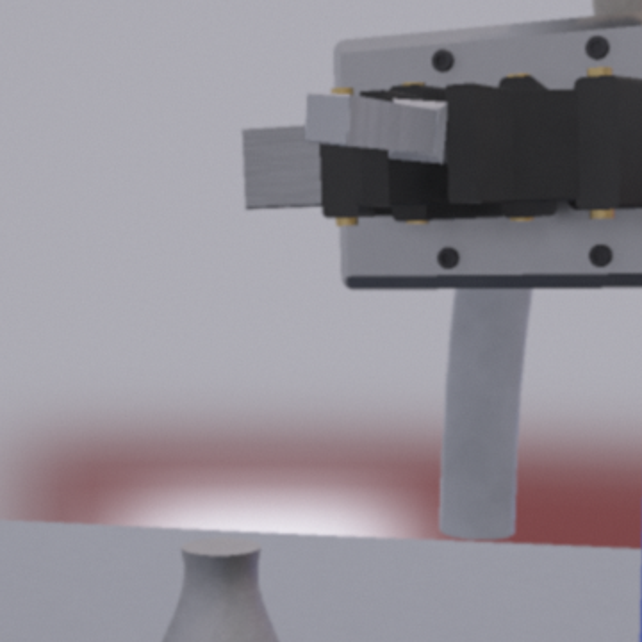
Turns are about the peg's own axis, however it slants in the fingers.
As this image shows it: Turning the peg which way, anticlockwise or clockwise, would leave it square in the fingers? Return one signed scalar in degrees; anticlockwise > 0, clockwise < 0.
7
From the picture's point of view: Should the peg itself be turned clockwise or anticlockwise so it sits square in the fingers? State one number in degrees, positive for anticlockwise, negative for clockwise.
7
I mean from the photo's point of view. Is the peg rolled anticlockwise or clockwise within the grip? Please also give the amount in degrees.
clockwise, 7°
